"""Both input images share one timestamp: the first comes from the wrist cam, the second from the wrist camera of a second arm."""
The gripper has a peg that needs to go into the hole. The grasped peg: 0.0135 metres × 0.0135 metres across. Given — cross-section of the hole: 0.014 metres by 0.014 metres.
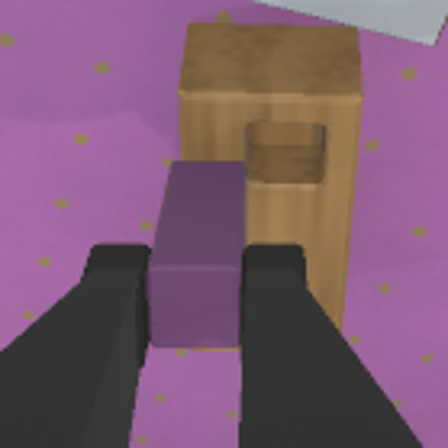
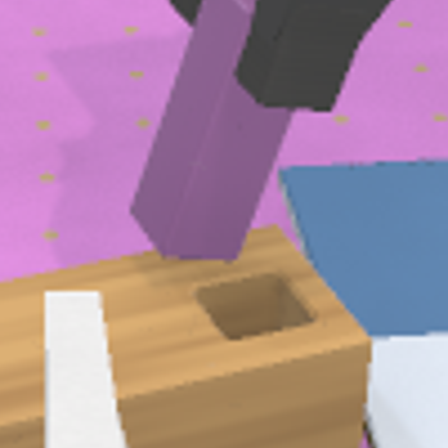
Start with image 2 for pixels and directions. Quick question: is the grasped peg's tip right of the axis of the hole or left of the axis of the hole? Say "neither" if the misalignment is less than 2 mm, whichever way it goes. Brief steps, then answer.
Tip at [182, 236], hole at [253, 302]
Gap along the axis ≈ 4.4 mm
Pushed straight in, it lands at [181, 261]
Its miss has a component of 73.7 px left
Scale that way ≈ 6.75 px/mm
Offset = 73.7 / 6.75 = 10.9 mm
Final answer: left
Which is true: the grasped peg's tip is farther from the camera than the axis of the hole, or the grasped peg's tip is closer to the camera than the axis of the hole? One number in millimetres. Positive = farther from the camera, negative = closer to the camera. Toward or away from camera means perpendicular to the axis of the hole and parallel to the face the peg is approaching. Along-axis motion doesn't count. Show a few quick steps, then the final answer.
Image 2: tip at [182, 236], hole at [253, 302]
Image 1: tip at [208, 194], hole at [285, 156]
Let g be the gap along the axis, d the offset away from image 2's camera, and s the offset to the right in image 2
s ≈ -10.9 mm
In image 2 it looks 9.1 mm out along the axis: 0.81 g + 0.58 d + 0.01 s = 9.1
In image 1 it looks -13.6 mm across the axis (right is positive): -0.9 d + 0.44 s = -13.6
Solving: g = 4.4 mm, d = 9.8 mm
Final answer: 9.8
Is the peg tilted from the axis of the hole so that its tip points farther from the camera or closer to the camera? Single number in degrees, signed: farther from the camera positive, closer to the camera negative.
-6
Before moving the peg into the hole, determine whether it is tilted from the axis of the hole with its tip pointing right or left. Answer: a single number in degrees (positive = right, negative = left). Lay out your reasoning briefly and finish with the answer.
Tip at [182, 236]
20 mm back along its center line: [225, 120]
If it were straight, that would be at [187, 121]
The difference has a component of 37.7 px right
At about 6.95 px/mm, that's 37.7 / 6.95 = 5.4 mm
Its back end leans asin(5.4 / 20) = 16° that way, so its tip points left
Final answer: -16
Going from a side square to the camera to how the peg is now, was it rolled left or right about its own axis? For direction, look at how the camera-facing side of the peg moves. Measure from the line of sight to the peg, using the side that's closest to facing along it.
right
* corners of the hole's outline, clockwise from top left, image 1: [246, 124], [326, 126], [322, 187], [246, 184]
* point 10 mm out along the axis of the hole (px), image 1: [284, 193]
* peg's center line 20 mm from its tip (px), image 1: [202, 245]
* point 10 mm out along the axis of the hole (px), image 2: [256, 245]
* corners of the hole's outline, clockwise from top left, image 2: [190, 286], [276, 267], [317, 319], [228, 339]
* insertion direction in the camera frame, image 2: [0.01, 0.82, 0.58]
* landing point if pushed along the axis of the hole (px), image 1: [210, 178]
